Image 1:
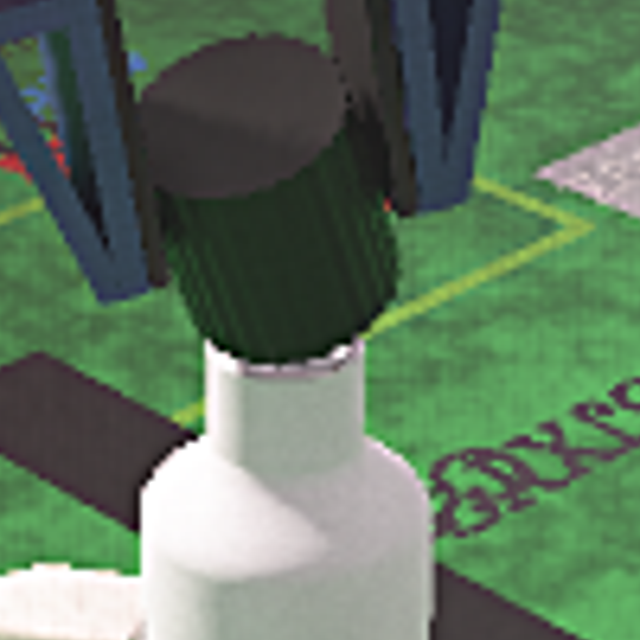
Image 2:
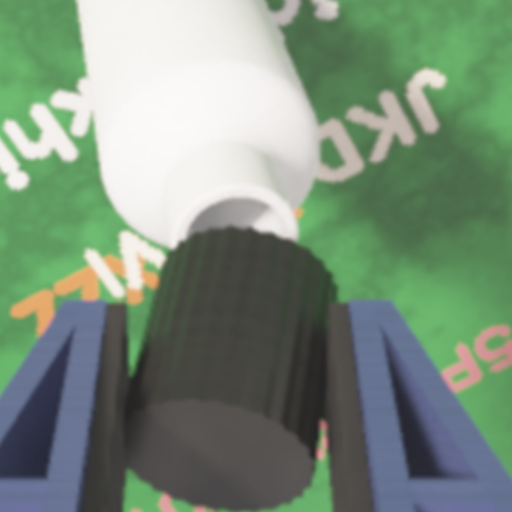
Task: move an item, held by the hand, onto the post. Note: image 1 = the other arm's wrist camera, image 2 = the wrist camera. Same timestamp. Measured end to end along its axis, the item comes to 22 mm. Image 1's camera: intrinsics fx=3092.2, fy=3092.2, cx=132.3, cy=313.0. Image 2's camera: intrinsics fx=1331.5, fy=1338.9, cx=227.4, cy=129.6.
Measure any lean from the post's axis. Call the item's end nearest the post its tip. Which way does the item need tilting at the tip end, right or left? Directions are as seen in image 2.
Left
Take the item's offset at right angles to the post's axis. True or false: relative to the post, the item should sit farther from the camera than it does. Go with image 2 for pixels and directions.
False
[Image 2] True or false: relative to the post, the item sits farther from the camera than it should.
True
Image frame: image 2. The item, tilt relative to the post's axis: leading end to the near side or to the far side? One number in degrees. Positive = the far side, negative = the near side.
-10
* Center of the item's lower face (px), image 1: (294, 282)
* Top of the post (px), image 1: (285, 340)
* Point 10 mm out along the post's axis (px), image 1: (284, 245)
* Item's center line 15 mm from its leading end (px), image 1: (255, 171)
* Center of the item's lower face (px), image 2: (249, 287)
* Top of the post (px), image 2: (235, 240)
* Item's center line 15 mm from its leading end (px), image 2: (226, 398)
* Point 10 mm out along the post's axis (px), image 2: (250, 292)
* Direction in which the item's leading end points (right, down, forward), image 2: [0.17, -0.69, 0.70]
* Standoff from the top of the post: 7 mm
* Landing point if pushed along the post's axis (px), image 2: (239, 251)
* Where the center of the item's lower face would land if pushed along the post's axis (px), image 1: (294, 348)
